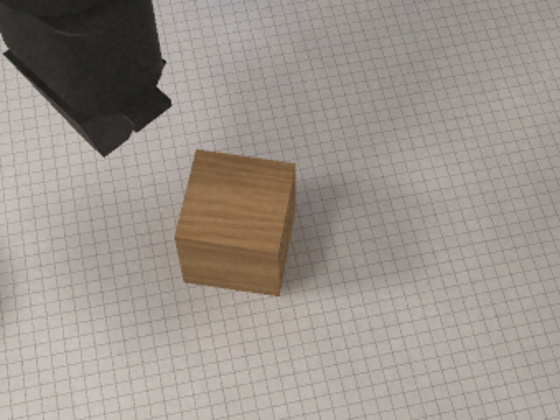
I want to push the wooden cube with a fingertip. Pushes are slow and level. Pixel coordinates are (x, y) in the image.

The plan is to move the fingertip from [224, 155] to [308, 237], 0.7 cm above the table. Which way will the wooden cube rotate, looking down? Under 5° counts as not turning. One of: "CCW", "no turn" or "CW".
CW
